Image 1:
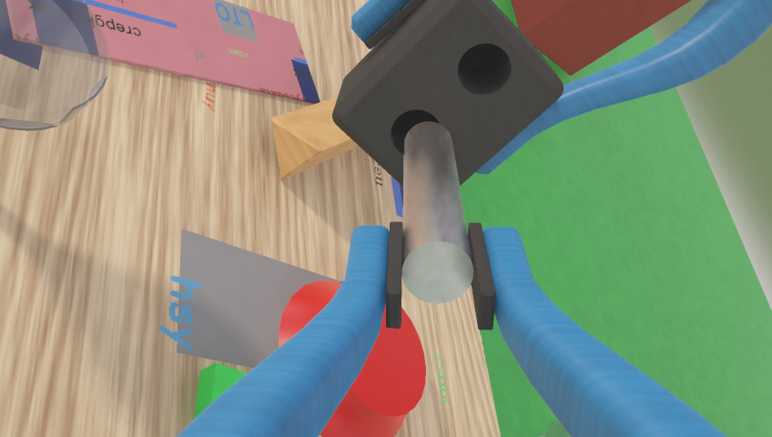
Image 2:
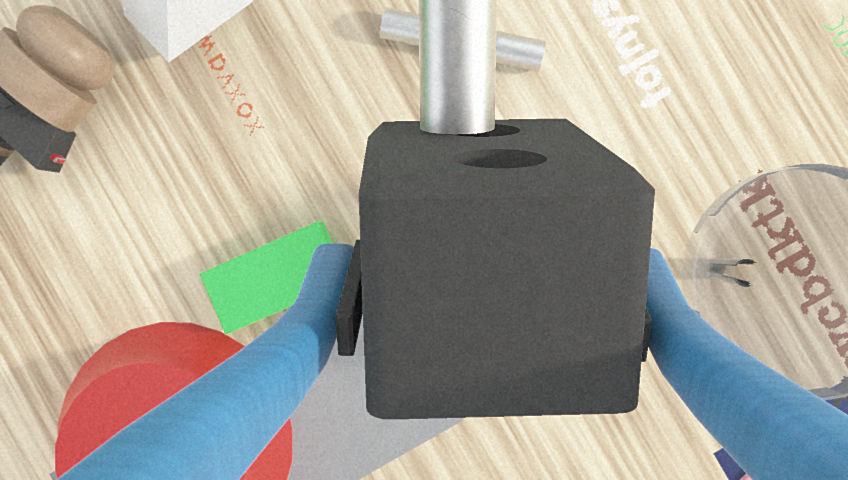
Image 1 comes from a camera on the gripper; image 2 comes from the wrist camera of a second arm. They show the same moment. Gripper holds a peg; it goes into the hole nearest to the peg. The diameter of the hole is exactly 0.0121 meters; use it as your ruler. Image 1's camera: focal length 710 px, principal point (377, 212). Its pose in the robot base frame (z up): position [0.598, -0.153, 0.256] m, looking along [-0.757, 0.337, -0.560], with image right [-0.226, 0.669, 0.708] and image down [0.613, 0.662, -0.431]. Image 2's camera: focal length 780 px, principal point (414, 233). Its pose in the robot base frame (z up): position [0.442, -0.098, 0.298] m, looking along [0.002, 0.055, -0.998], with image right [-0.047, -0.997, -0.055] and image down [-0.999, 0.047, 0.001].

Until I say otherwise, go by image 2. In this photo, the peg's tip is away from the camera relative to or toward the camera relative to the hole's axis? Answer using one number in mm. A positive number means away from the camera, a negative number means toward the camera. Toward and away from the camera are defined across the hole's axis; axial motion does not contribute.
-0.7

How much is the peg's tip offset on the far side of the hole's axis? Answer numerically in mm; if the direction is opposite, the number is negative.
-0.7

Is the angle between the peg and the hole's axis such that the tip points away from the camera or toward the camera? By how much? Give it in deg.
0 degrees

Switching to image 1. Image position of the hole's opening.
(416, 134)

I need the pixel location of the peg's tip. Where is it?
(428, 144)

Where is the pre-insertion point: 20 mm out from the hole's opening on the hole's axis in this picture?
(417, 165)

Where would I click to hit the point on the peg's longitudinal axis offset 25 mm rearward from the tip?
(431, 185)

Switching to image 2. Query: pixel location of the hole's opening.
(481, 129)

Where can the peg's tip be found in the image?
(457, 127)

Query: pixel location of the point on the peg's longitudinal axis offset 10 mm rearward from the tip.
(457, 61)

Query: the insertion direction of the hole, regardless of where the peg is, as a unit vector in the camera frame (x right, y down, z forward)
[0.01, 0.96, 0.30]

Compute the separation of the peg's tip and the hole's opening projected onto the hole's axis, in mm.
0.5 mm

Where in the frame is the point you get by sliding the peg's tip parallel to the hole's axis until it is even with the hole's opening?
(457, 130)

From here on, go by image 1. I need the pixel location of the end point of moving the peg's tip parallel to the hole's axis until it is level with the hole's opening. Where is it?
(428, 143)
